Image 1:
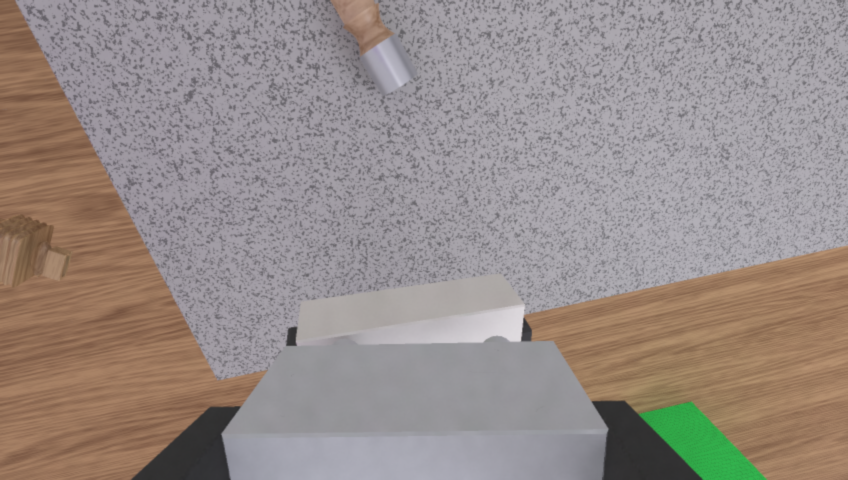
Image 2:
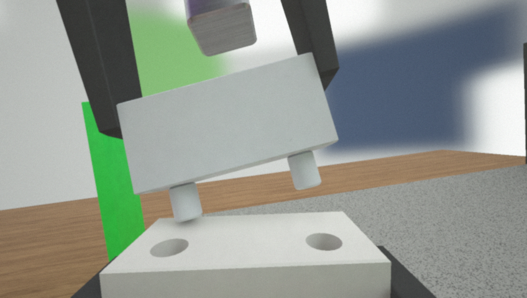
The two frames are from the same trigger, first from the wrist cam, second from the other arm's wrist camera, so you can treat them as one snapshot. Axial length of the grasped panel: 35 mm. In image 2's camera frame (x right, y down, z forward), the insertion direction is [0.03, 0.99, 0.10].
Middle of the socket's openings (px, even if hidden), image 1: (418, 377)
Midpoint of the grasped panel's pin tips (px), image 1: (420, 350)
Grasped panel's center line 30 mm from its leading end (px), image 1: (415, 452)
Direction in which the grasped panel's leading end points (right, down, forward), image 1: [0.02, -0.24, 0.97]
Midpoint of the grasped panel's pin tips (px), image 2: (249, 202)
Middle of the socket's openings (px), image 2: (247, 244)
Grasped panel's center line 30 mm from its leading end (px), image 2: (223, 102)
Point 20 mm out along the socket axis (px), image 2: (243, 156)
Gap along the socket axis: 5 mm
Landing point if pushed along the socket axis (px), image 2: (249, 220)
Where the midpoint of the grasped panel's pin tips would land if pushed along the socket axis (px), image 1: (416, 336)

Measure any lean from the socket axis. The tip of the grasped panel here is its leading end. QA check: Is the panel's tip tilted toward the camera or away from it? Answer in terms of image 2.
The tip is tilted 13° toward the camera.

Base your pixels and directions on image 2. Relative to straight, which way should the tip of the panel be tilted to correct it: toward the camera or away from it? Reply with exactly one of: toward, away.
away

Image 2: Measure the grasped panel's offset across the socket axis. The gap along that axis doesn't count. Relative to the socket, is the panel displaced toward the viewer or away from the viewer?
Away from the viewer

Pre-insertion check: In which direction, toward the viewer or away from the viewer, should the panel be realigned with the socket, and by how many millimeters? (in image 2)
Toward the viewer, 14 mm

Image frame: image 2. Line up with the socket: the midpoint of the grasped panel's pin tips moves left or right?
Left

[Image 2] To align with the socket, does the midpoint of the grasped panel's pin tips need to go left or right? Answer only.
Left

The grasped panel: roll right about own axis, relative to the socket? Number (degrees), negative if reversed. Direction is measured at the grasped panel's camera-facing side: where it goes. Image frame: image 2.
-1
